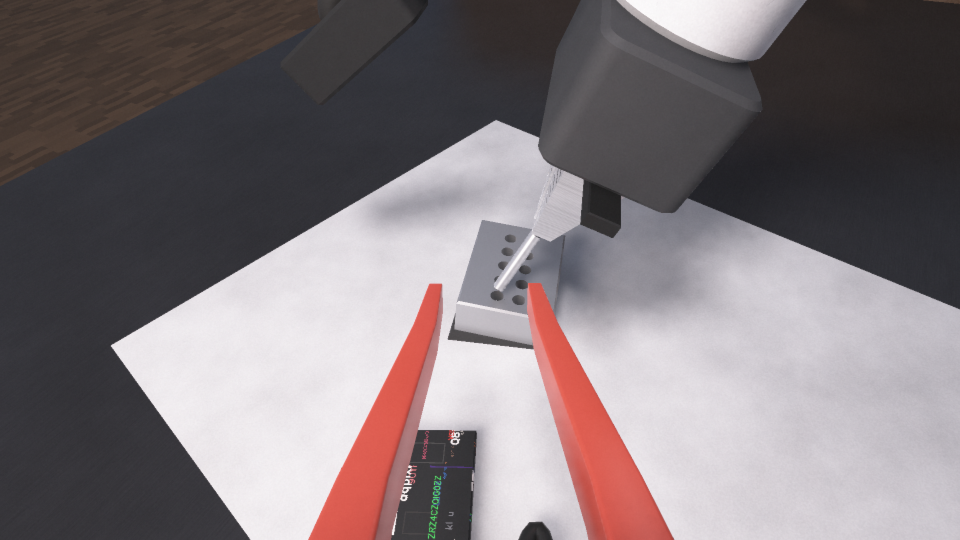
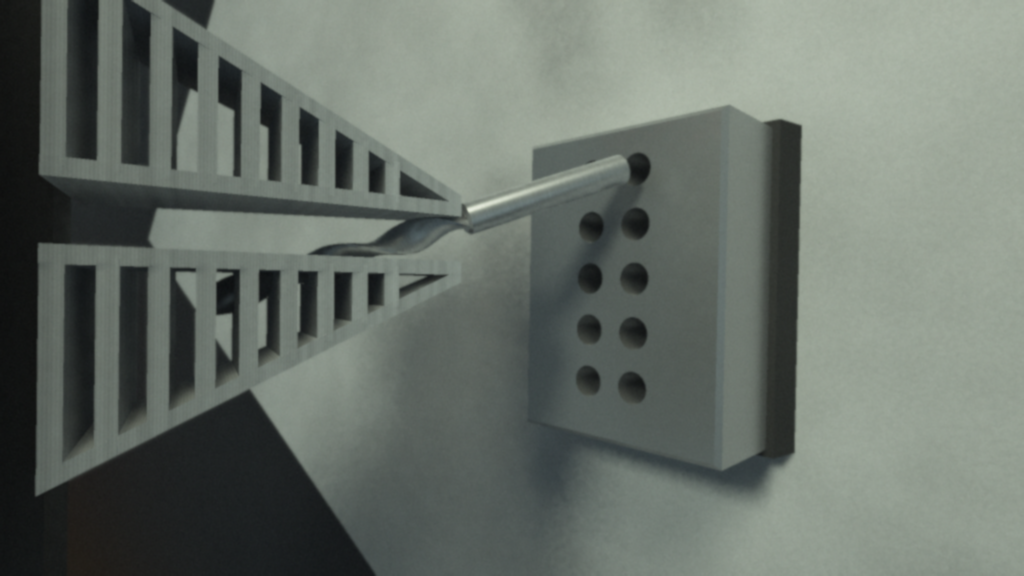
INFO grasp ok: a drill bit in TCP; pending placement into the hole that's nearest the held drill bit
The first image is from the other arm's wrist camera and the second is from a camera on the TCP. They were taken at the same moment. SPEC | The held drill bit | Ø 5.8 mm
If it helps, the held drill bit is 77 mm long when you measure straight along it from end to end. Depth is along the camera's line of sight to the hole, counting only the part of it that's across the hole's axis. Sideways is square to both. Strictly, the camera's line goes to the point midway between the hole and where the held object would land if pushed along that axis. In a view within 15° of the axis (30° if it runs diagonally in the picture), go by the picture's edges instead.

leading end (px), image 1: (498, 288)
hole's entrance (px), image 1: (497, 295)
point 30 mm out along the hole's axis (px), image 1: (503, 252)
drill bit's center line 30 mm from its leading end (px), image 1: (531, 241)
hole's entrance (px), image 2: (636, 169)
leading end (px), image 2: (623, 168)
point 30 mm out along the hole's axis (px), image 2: (536, 141)
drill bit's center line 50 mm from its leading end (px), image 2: (380, 246)
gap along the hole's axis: 4.8 mm
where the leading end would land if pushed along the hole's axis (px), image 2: (636, 172)
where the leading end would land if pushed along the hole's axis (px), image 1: (497, 294)
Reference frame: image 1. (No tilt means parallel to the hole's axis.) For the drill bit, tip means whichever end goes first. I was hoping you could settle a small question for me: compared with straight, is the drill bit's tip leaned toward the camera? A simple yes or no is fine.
Yes
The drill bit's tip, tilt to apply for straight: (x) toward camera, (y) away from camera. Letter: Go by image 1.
y
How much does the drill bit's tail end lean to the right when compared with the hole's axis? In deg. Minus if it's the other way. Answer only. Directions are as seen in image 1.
24
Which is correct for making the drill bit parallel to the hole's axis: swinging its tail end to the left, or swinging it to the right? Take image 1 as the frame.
left
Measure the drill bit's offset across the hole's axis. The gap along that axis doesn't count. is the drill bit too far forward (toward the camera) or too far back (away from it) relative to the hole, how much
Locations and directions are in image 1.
too far back, 0.6 mm
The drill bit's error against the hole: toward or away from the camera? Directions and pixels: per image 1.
Away
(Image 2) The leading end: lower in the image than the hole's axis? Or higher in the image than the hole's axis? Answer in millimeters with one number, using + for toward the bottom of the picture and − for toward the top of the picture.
0.6
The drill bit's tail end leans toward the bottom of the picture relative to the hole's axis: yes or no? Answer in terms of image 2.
yes
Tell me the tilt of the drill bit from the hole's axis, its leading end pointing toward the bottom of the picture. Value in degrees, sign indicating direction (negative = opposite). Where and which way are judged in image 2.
-27
